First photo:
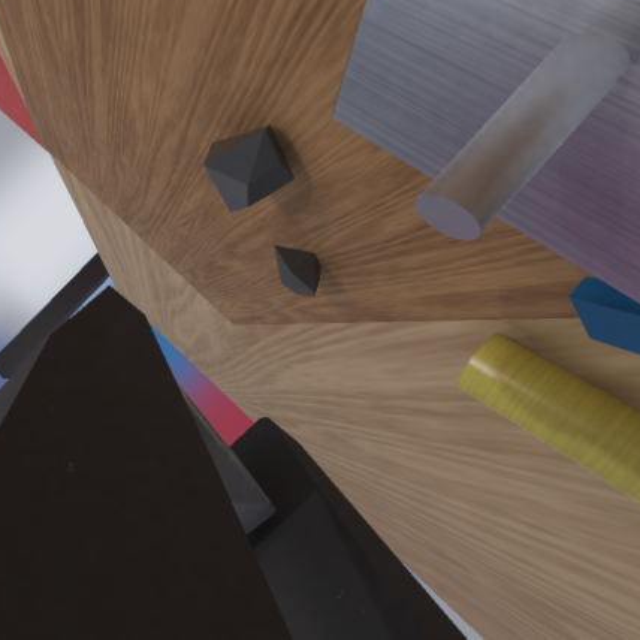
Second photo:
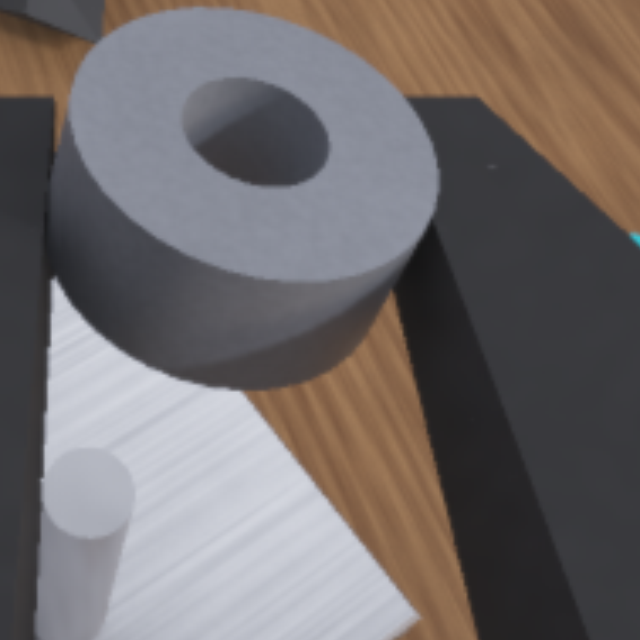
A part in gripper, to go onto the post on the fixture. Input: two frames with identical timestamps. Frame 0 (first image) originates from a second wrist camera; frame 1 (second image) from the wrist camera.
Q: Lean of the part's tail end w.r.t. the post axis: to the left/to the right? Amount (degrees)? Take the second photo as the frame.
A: Right, 4°
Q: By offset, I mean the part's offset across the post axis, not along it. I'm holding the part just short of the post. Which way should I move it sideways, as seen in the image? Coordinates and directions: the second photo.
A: Left.
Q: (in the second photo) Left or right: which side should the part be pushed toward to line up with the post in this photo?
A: left
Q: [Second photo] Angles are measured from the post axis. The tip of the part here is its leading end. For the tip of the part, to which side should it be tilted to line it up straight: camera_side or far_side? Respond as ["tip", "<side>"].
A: ["tip", "far_side"]
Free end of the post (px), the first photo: (446, 217)
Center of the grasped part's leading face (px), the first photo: (208, 424)
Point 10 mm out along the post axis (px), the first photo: (401, 267)
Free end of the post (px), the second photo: (88, 491)
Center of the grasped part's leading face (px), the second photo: (212, 243)
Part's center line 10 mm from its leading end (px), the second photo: (247, 151)
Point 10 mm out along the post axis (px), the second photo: (97, 447)
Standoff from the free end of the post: 45.1 mm
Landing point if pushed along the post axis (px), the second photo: (145, 495)
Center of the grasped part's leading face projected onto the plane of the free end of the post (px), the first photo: (424, 189)
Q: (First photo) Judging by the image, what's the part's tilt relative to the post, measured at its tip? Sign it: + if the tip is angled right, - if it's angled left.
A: 8°
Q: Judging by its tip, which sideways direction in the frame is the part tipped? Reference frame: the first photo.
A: Right
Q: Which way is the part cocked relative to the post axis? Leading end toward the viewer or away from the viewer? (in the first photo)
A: Toward
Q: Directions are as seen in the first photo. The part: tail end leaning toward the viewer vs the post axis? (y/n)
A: No
